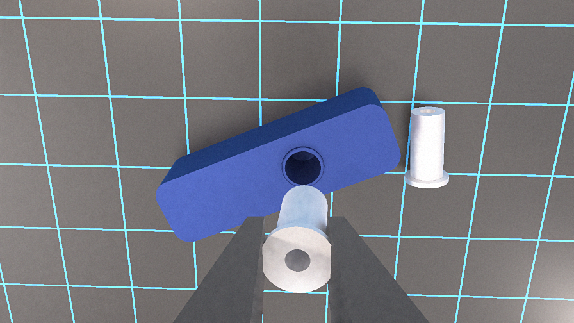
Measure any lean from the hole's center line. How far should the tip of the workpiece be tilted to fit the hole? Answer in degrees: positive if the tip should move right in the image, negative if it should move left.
-3°

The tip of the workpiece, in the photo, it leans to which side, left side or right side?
right

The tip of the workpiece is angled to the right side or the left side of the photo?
It is angled to the right side.

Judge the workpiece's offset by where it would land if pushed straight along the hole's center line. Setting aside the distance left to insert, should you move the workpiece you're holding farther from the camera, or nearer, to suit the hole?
Farther
